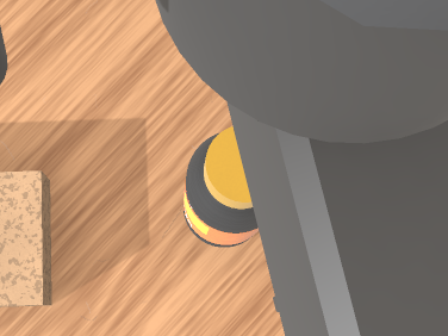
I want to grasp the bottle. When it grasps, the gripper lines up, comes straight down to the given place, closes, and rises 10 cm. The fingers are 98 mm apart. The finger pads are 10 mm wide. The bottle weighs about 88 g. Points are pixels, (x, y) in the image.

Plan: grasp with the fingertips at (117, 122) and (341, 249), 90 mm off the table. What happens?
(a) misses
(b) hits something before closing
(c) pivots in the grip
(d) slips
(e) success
e
